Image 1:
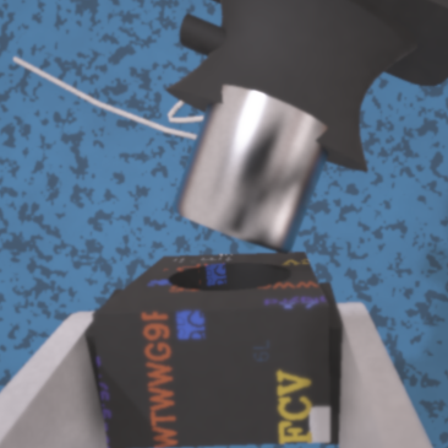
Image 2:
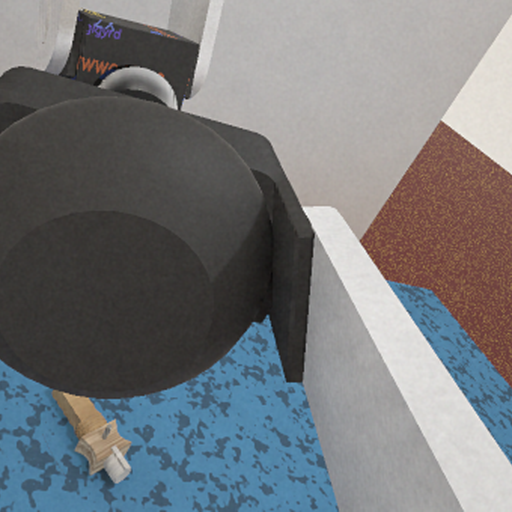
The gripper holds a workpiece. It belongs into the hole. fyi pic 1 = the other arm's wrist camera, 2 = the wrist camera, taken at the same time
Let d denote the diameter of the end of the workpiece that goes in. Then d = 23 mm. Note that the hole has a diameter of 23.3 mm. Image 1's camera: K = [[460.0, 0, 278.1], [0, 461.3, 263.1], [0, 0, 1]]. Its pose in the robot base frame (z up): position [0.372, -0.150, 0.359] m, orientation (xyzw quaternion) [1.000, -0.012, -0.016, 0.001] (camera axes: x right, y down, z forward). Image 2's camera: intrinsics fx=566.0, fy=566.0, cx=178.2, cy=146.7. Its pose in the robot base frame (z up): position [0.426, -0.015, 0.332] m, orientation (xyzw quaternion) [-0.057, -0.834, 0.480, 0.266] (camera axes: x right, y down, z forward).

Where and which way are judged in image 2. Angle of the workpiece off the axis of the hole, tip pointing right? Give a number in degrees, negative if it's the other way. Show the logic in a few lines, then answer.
Tip at [135, 107]
50 mm back along its center line: [122, 187]
If it were straight, that would be at [224, 182]
The difference has a component of 95.1 px left
At about 4.78 px/mm, that's 95.1 / 4.78 = 19.9 mm
Its back end leans asin(19.9 / 50) = 23° that way, so its tip points right
So: 23
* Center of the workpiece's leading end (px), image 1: [231, 232]
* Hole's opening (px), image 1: [230, 275]
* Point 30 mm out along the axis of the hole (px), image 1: [222, 109]
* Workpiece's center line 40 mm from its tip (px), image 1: [311, 17]
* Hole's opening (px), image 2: [125, 104]
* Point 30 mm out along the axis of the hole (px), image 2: [167, 141]
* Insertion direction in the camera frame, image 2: [-0.42, -0.36, 0.83]
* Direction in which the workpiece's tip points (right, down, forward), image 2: [-0.02, -0.37, 0.93]
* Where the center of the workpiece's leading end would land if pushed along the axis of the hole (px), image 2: [124, 98]
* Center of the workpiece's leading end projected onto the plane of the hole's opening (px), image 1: [233, 277]

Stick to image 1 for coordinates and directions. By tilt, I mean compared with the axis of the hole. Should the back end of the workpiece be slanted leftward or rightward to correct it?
It should be slanted leftward.

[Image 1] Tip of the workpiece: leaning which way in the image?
Left
